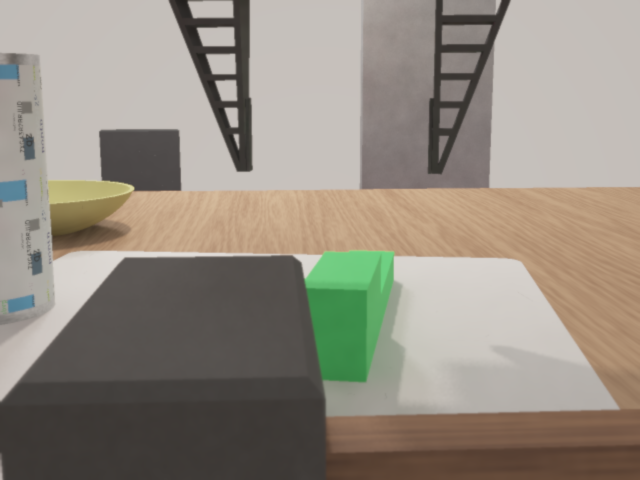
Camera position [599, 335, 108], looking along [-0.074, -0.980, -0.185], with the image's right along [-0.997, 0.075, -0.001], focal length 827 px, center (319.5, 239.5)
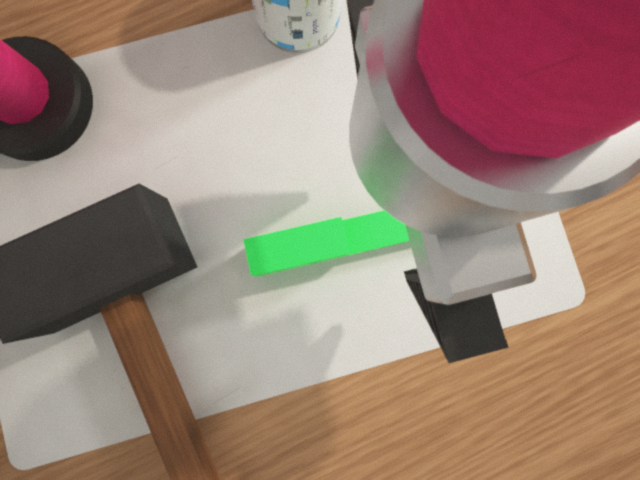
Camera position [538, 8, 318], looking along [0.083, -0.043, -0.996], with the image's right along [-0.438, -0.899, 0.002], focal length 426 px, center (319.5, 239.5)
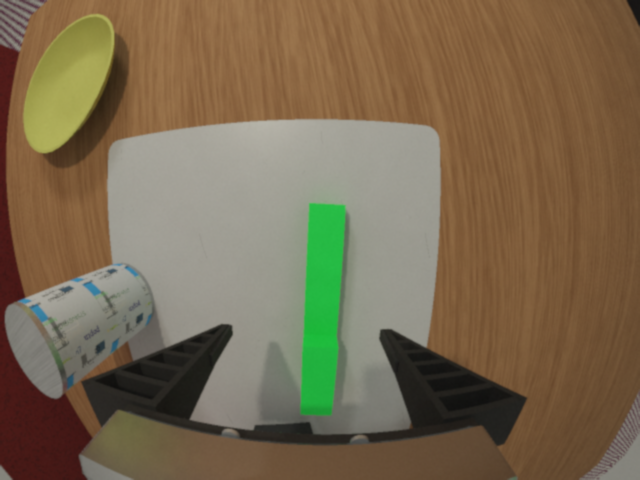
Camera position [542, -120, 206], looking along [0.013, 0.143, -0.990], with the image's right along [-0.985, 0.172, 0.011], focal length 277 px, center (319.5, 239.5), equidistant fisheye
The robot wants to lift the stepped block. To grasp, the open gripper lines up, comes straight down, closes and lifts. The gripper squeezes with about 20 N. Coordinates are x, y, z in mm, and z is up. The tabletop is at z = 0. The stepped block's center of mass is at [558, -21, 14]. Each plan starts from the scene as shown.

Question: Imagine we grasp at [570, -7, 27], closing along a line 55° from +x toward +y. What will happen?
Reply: It slips out as the fingers close.

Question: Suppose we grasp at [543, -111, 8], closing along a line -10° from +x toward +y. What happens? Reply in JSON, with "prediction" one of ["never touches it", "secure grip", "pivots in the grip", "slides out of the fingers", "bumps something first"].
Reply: {"prediction": "secure grip"}

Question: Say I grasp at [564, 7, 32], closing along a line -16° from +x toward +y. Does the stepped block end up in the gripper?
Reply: Yes.

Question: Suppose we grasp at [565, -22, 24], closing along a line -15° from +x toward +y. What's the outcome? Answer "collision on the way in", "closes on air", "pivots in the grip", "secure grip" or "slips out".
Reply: secure grip

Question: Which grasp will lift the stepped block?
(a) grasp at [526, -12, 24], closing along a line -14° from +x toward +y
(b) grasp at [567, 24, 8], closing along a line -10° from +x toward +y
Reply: (b)

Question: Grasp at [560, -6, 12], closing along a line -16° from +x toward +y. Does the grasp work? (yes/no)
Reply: yes

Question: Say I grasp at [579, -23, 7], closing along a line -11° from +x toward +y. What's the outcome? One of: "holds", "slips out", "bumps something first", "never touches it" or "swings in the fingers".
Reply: holds
